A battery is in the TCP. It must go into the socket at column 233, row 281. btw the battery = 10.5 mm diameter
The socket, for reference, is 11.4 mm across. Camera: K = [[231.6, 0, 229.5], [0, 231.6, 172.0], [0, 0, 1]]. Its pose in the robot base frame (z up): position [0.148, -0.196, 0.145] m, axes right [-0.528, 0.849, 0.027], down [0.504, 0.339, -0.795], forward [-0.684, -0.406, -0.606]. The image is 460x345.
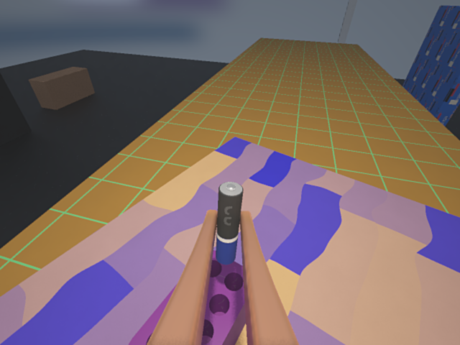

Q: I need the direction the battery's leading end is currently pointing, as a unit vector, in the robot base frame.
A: [0.09, 0.01, -1.00]
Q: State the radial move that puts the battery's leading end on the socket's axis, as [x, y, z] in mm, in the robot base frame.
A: [-3.9, 3.8, 0.0]
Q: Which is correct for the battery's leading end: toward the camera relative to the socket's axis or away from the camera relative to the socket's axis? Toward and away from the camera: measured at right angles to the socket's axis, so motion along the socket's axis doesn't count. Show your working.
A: Leading end at [225, 256], socket at [233, 281]
Gap along the axis ≈ 27.9 mm
Pushed straight in, it lands at [224, 283]
Its miss has a component of 2.5 px toward the camera
Scale that way ≈ 1.65 px/mm
Offset = 2.5 / 1.65 = 1.5 mm
So: Toward
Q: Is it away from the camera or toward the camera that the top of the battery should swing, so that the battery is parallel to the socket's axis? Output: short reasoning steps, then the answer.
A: If it were straight, the battery would be seen about 33° from end-on
It's seen about 38° from end-on
Its top leans 38 - 33 = 5° away from the camera, so its leading end points toward the camera
So: Toward
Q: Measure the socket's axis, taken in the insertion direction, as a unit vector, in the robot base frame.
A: [0.00, 0.00, -1.00]
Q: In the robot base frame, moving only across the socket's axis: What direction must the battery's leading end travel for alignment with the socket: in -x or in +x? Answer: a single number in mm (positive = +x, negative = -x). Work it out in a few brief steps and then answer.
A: Move right ≈ 5.2 mm, along [-0.49, 0.87, 0.00]
Move away from the camera ≈ 1.5 mm, along [-0.87, -0.49, 0.00]
x: 5.2 × -0.49 + 1.5 × -0.87 = -3.9 mm
So: -3.9
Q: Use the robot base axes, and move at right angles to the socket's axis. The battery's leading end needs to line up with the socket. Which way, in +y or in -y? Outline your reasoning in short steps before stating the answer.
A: Move right ≈ 5.2 mm, along [-0.49, 0.87, 0.00]
Move away from the camera ≈ 1.5 mm, along [-0.87, -0.49, 0.00]
y: 5.2 × 0.87 + 1.5 × -0.49 = 3.8 mm
So: +y
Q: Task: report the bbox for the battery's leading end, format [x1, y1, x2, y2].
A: [215, 248, 235, 264]
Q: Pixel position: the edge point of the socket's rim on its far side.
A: [234, 272]
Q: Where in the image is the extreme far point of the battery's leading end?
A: [226, 248]
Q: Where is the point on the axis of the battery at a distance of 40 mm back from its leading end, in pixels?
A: [230, 195]
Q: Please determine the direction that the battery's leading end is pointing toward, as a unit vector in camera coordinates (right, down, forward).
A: [-0.06, 0.84, 0.54]
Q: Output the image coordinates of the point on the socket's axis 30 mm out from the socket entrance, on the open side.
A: [235, 252]
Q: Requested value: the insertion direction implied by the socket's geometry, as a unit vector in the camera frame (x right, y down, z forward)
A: [-0.03, 0.79, 0.61]
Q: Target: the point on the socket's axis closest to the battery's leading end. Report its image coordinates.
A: [235, 254]
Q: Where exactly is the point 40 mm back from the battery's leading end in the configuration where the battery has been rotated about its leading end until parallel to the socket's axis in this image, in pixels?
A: [227, 201]
